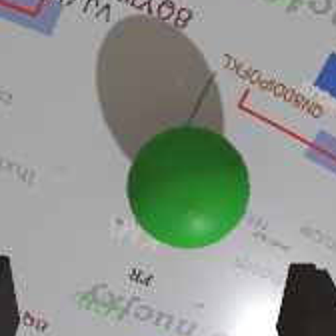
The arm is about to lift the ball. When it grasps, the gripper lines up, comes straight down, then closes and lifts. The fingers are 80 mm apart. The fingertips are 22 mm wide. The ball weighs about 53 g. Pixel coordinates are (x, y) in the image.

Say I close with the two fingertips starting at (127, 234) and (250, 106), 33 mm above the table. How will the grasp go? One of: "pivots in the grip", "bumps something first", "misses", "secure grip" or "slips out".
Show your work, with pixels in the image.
Way in: clear.
The fingers overlap it by 22 mm from their tips.
Width at the pads: 53 mm
Once gripped, the pads press on it about 10° from head-on.
Weight: about 53 g
Center of mass: (188, 187), 7 mm horizontally from the middle of where it's gripped
The pads can hold that.
Answer: secure grip
